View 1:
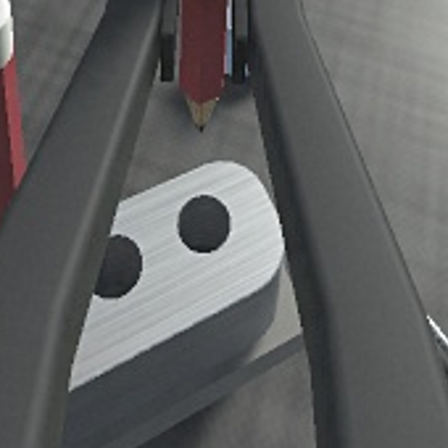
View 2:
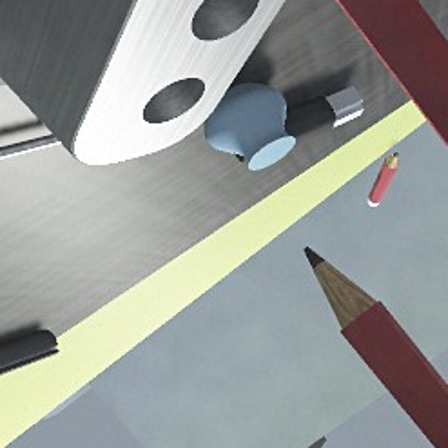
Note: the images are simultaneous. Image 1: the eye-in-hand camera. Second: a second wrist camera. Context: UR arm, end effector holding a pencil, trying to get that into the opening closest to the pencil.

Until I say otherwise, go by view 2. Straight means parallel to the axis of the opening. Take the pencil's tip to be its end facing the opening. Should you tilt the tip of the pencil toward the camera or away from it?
toward
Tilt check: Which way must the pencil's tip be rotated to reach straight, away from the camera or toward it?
The tip must be rotated 4.3° toward the camera.
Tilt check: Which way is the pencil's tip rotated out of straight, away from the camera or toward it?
The tip is rotated 4.3° away from the camera.
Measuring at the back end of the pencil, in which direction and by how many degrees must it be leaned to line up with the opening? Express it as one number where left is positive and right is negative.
-1.6°
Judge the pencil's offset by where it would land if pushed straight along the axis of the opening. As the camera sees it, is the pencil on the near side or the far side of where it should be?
the near side
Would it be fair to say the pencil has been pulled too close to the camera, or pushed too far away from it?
pulled
